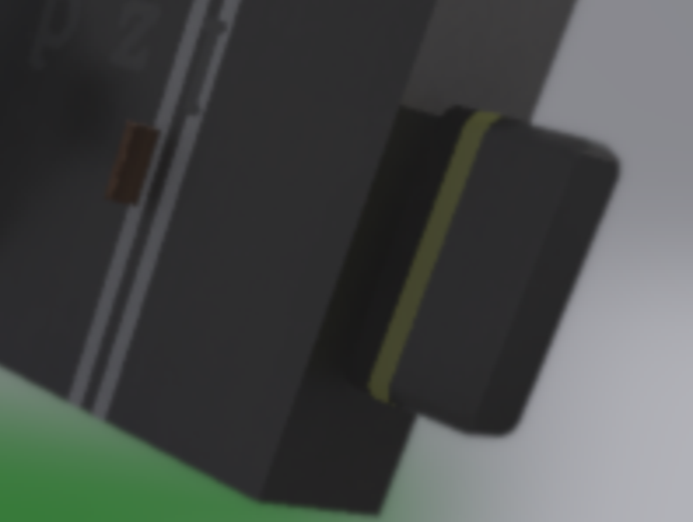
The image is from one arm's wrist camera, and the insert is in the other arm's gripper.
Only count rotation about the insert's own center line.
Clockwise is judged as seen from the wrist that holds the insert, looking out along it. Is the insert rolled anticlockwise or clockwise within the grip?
clockwise
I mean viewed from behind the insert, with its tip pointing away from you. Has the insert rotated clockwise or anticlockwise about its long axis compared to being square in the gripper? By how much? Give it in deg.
clockwise, 5°
